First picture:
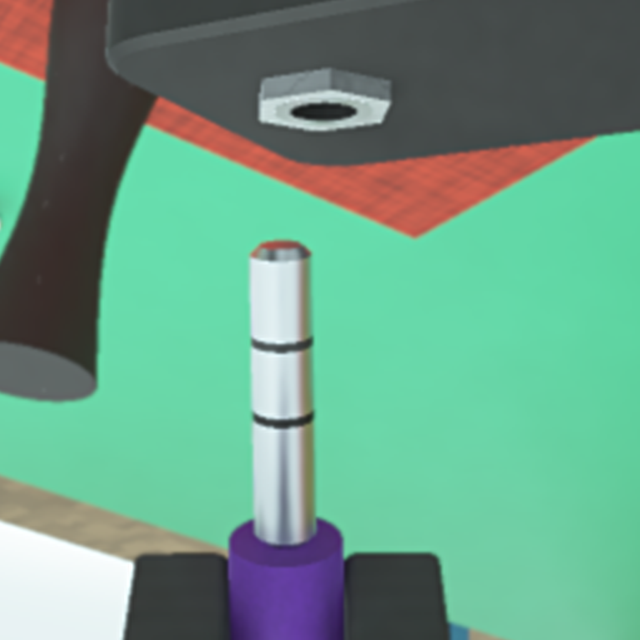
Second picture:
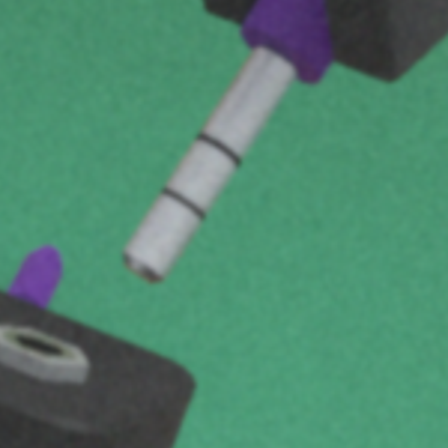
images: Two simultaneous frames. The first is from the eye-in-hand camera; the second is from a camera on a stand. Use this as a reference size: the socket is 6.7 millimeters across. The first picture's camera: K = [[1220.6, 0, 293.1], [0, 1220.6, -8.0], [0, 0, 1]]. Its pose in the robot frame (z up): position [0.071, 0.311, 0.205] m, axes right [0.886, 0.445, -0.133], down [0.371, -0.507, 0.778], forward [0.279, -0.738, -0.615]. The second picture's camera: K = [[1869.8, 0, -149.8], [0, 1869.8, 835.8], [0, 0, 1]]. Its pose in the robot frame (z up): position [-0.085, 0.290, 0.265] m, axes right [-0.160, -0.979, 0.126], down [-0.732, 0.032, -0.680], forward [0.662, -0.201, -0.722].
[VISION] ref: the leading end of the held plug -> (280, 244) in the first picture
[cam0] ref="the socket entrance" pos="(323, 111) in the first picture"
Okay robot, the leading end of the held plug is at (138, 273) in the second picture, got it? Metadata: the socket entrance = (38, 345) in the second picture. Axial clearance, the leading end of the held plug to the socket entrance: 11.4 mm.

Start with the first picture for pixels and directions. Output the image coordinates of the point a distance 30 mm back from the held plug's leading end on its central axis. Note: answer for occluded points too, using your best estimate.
(285, 538)
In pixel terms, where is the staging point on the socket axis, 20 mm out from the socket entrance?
(326, 322)
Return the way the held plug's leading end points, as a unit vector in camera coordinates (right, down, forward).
[-0.02, -1.00, -0.03]
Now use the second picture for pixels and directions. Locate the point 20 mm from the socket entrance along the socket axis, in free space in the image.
(91, 185)
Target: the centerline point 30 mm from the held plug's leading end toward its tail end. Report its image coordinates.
(279, 56)
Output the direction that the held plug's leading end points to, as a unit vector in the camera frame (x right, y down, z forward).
[-0.54, 0.82, 0.18]
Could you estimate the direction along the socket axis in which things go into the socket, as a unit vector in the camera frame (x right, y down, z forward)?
[-0.27, 0.83, 0.49]
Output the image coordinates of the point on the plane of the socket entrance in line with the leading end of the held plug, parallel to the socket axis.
(107, 361)
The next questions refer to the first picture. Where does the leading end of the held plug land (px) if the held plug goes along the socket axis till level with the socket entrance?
(280, 135)
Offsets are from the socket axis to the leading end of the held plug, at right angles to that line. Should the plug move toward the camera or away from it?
toward
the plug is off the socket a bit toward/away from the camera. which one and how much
away, 8.6 mm
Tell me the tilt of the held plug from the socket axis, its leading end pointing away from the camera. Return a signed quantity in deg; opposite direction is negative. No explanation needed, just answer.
-23.5
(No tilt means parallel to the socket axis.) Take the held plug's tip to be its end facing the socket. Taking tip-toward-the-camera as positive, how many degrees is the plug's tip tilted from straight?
23.5 degrees
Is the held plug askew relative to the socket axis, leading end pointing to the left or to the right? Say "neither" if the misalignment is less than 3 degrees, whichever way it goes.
neither
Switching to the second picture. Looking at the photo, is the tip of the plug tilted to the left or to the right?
To the left.
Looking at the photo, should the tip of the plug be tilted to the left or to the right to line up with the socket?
To the right.
